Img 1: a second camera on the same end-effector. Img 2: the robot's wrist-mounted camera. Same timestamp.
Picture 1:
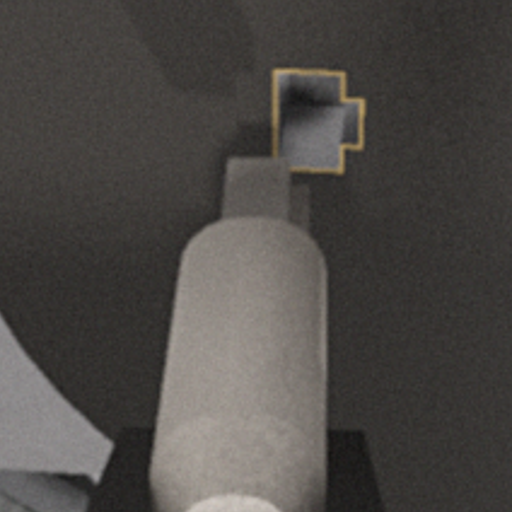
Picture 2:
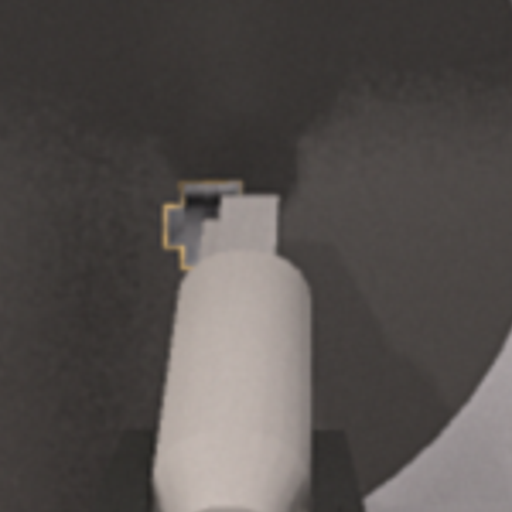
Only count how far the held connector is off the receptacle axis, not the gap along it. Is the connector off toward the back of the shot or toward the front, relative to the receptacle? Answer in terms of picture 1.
Toward the back
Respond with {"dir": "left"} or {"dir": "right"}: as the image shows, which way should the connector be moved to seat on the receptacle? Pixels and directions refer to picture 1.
{"dir": "right"}
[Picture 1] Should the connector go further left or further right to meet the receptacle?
right
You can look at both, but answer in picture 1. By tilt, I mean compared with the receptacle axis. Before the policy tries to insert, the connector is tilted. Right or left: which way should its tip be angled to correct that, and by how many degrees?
Right, 4 degrees
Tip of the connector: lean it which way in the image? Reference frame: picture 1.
Right
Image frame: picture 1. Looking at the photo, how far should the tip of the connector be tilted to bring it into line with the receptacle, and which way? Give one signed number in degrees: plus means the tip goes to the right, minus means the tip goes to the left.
4°
